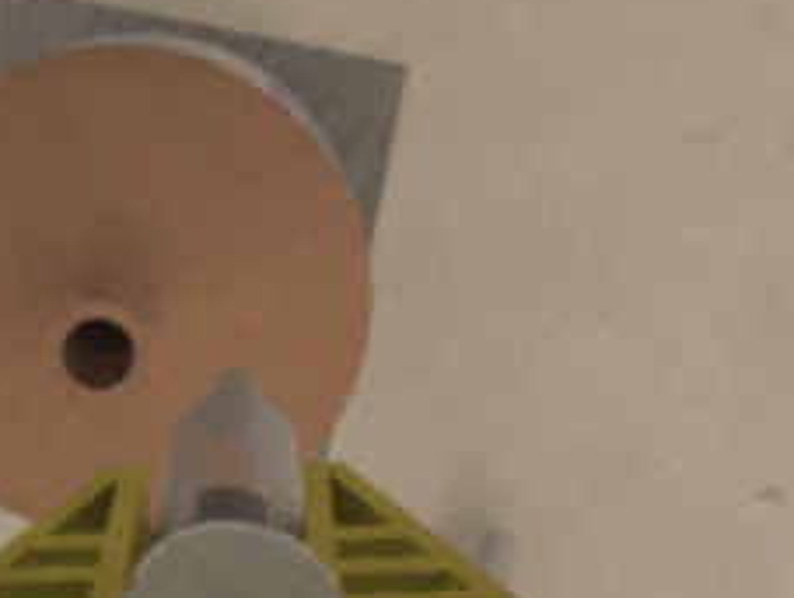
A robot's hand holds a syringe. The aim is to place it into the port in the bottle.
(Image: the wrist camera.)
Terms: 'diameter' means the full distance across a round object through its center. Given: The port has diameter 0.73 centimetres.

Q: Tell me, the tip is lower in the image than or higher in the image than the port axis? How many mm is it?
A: 1 mm higher

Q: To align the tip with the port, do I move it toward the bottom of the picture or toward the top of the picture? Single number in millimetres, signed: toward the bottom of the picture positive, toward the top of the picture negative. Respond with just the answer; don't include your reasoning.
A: 1
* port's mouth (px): [98, 354]
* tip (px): [236, 391]
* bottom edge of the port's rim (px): [98, 389]
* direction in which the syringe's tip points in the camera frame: [0.00, -0.19, 0.98]
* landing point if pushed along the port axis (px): [239, 344]
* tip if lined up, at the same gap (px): [77, 402]
